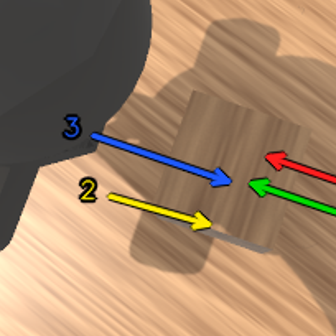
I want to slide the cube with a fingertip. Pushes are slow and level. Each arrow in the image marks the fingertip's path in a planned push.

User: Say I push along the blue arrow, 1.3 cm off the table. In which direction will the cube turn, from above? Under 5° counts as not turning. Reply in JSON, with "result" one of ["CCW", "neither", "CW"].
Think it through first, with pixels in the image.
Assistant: The push goes from (93, 135) to (227, 181).
In the image, it goes mostly right.
The center of mass is at (229, 177).
The push's line passes through the center of mass.
Pushing right, through the center of mass, slides it with almost no turn.
Answer: {"result": "neither"}
